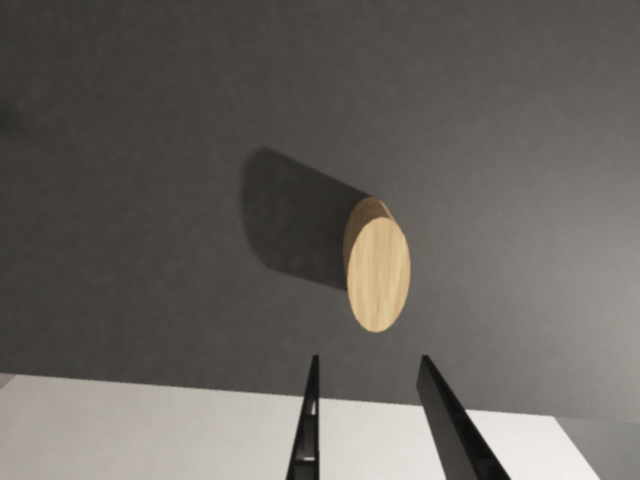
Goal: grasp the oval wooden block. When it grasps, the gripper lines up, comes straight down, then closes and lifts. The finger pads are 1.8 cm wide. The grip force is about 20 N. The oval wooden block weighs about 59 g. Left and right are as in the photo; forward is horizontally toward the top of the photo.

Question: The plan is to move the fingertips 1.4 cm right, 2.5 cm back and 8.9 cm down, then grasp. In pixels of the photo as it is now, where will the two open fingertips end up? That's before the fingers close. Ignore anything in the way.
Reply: (338, 295) and (396, 295)

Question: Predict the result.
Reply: It's held firmly, and lifts cleanly.
